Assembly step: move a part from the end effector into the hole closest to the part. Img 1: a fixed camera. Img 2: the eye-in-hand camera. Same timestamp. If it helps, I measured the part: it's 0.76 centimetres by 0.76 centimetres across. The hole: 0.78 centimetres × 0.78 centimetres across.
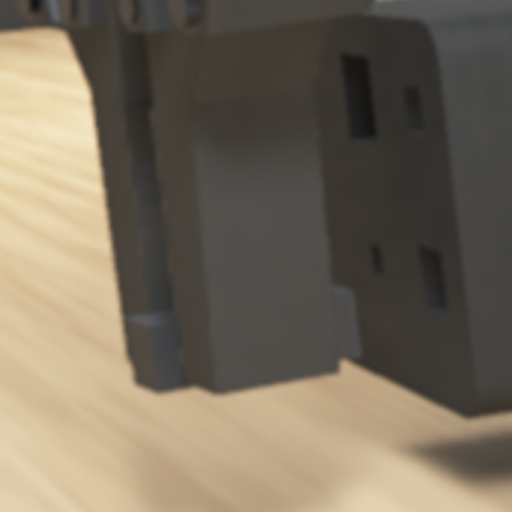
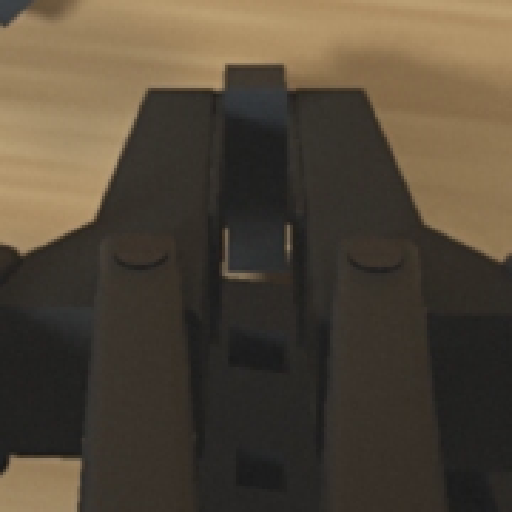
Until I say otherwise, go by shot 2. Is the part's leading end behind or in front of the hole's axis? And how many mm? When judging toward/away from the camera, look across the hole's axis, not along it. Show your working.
Shot 2: tip at (257, 256), hole at (258, 349)
Shot 1: tip at (342, 319), hole at (432, 281)
Let g be the gap along the axis, d the offset away from shot 2's camera, and s the offset to the right in shot 2
s ≈ -1.7 mm
In shot 2 it looks 10.7 mm out along the axis: 0.8 g + 0.6 d = 10.7
In shot 1 it looks 2.8 mm across the axis (down is positive): 0.97 d - 0.26 s = 2.8
Solving: g = 11.6 mm, d = 2.4 mm
Final answer: 2.4 mm behind
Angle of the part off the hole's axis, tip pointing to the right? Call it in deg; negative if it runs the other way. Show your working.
Tip at (257, 256)
20 mm back along its center line: (255, 110)
If it were straight, that would be at (275, 111)
The difference has a component of 20.7 px to the left
At about 8.2 px/mm, that's 20.7 / 8.2 = 2.5 mm
Its tail end leans asin(2.5 / 20) = 7° that way, so its tip points to the right
Final answer: 7
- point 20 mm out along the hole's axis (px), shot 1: (265, 305)
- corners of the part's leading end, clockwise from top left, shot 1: (324, 282), (353, 290), (361, 357), (332, 348)
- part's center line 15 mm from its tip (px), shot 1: (220, 341)
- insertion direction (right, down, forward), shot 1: [0.98, -0.11, 0.18]
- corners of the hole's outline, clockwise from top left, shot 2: (228, 326), (287, 333), (290, 374), (227, 365)
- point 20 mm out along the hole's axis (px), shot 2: (277, 208)
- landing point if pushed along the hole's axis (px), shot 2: (246, 334)
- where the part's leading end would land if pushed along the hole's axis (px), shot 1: (439, 305)
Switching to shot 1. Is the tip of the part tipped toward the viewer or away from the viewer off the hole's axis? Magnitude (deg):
7° away
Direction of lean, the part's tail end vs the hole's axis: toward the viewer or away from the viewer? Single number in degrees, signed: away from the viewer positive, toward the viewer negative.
-7
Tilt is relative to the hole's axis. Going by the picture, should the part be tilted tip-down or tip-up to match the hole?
tip-down
